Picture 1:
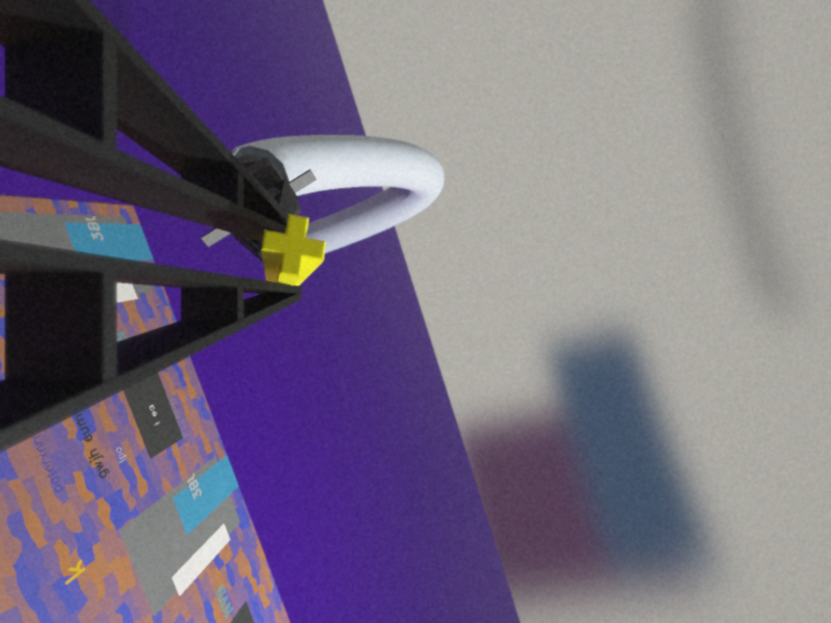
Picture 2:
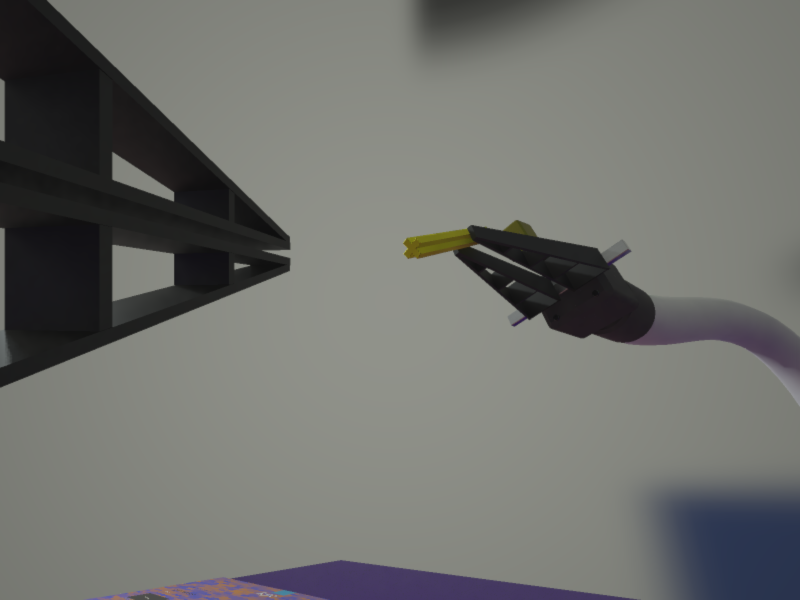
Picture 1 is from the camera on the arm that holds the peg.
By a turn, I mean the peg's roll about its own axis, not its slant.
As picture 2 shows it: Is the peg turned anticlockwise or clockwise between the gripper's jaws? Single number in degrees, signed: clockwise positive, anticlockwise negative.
-8

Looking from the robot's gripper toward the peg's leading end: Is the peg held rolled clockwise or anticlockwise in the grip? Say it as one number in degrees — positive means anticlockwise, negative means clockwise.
-8

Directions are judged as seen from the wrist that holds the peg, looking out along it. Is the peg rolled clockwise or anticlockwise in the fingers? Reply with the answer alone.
clockwise
